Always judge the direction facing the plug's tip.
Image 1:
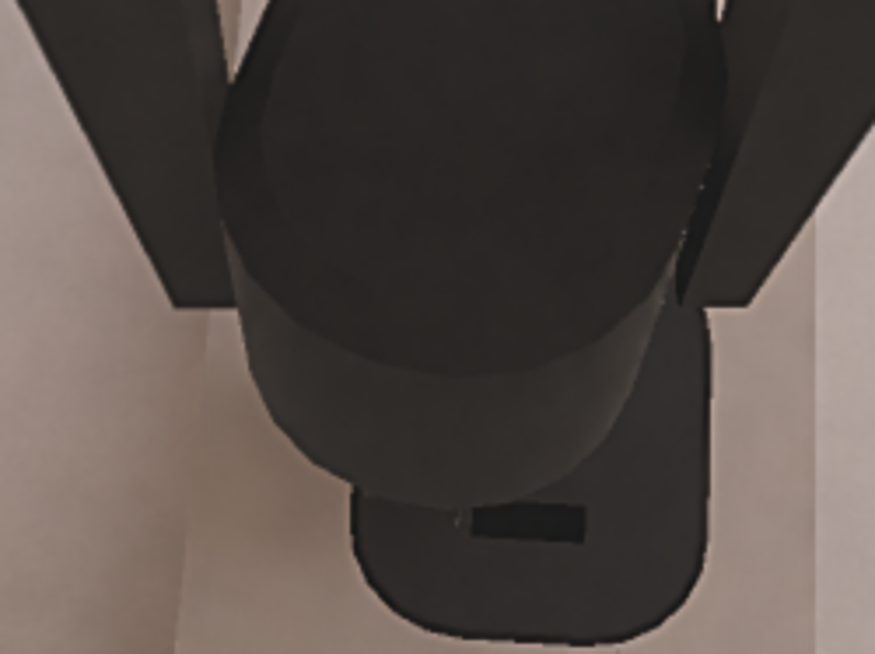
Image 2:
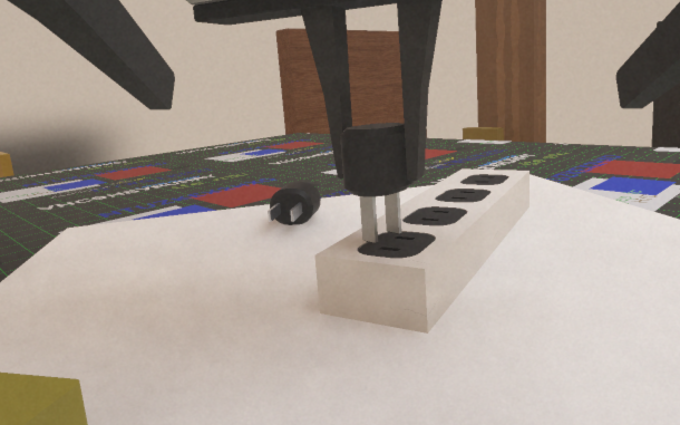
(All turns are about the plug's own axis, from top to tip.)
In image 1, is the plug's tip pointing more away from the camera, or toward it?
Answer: Away
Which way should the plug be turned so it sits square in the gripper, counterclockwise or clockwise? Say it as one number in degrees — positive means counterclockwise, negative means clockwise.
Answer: -20
